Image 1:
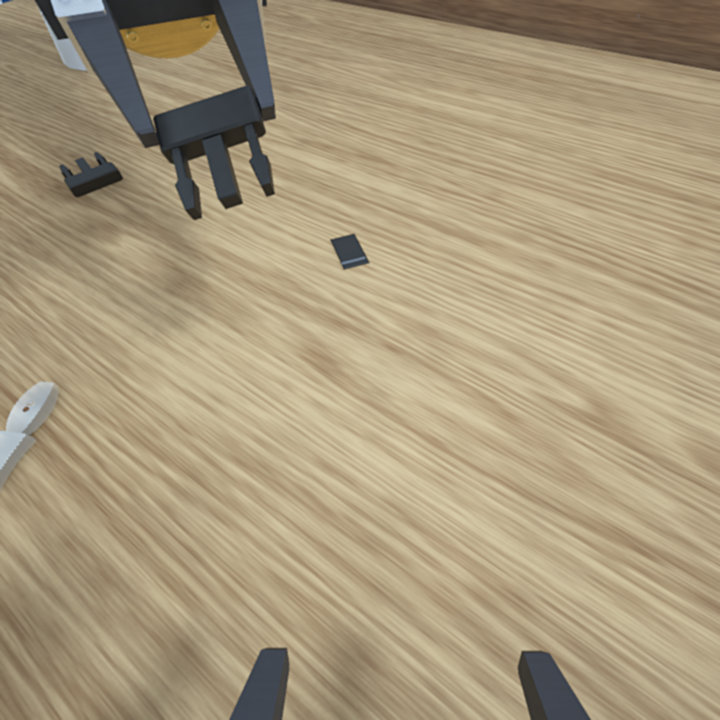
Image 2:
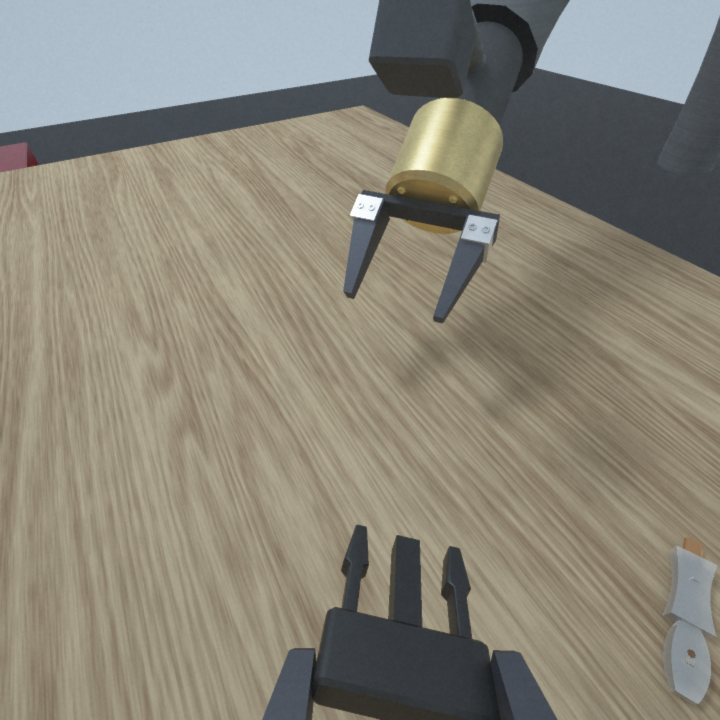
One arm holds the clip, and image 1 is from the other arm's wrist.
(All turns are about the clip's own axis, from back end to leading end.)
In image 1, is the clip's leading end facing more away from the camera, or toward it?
Toward
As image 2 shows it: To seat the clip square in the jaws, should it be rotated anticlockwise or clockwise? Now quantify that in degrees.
11.8 degrees anticlockwise
